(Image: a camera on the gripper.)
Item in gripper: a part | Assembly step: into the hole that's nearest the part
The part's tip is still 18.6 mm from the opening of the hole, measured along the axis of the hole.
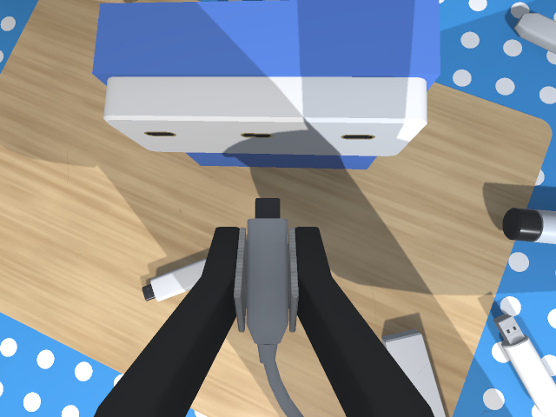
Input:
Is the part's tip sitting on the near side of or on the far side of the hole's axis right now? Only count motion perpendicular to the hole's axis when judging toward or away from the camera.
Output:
Far side
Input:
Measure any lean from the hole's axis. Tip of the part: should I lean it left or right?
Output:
Right.
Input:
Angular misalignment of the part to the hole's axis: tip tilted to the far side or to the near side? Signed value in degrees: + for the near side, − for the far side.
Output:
0
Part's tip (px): (267, 198)
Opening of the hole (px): (256, 135)
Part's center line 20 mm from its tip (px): (267, 259)
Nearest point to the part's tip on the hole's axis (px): (253, 193)
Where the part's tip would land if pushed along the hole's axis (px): (270, 144)
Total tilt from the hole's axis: 2°
